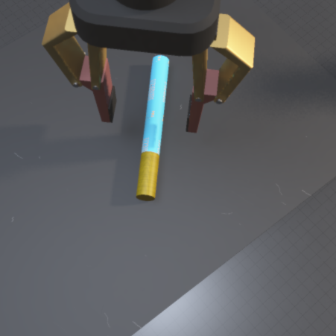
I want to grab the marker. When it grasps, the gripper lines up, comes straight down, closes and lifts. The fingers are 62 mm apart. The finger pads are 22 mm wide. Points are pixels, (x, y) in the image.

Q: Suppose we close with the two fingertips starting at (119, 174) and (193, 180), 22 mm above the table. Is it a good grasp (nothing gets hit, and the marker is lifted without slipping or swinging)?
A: No.
